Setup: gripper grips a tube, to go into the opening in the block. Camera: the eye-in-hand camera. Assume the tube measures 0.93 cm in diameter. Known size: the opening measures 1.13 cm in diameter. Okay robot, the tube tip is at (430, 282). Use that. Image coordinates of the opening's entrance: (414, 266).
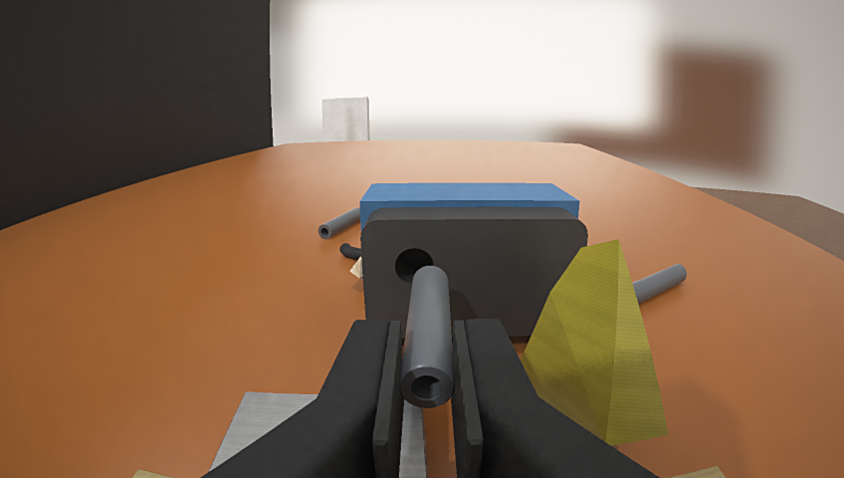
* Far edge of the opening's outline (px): (414, 284)
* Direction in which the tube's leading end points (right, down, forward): [0.03, -0.29, 0.96]
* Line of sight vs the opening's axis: 21°
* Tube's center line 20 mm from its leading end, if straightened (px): (431, 318)
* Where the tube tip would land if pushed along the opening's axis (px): (429, 265)
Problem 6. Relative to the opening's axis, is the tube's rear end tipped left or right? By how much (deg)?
1° left
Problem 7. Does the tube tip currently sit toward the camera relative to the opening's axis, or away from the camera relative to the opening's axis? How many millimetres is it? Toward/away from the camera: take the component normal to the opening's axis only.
0.4 mm toward
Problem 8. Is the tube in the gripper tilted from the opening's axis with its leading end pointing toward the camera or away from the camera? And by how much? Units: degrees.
0°
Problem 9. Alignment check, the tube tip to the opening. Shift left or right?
Left
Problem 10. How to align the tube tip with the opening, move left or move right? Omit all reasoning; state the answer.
Left
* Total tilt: 1°
